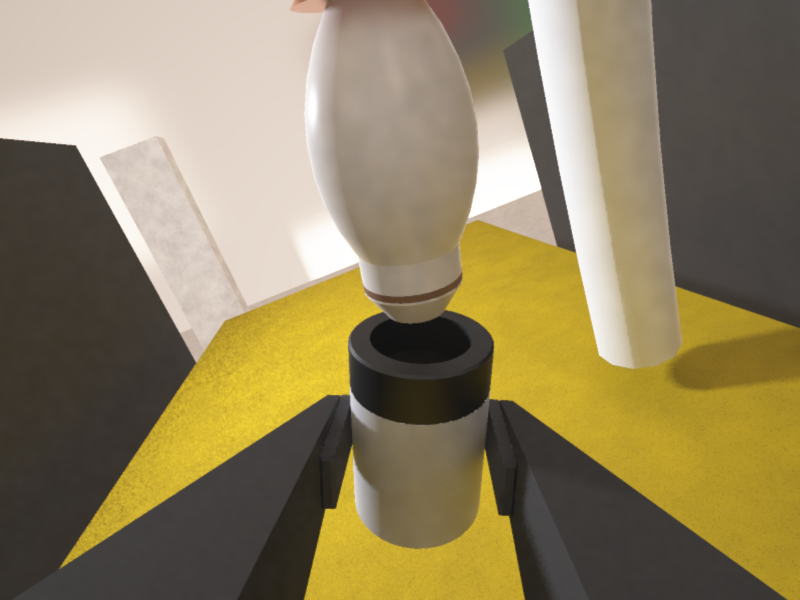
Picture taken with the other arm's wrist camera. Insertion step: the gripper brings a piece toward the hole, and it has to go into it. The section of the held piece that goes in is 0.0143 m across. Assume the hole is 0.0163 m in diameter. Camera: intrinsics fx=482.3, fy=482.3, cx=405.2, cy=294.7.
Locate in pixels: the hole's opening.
x=420, y=336
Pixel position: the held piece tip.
x=416, y=308
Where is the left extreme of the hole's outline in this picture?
x=369, y=335
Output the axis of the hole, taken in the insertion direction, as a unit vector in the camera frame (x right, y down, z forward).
[-0.01, 0.92, 0.40]
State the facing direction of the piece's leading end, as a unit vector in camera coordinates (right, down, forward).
[0.14, 0.89, 0.44]
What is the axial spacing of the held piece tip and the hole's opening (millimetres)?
6 mm
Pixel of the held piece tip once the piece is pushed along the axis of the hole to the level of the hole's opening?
x=416, y=345
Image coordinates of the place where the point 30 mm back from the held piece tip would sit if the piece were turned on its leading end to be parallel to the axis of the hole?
x=421, y=88
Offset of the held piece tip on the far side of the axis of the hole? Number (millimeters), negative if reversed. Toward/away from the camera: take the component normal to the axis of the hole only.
-3
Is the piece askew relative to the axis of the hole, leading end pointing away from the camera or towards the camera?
Away
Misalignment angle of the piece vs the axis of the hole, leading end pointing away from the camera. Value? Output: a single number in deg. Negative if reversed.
3
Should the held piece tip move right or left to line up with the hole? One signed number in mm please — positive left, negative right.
-1
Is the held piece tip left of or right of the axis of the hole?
Left
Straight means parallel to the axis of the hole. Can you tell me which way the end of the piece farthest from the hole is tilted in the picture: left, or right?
Left
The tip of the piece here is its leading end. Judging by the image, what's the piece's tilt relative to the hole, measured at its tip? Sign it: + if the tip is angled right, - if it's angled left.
8°
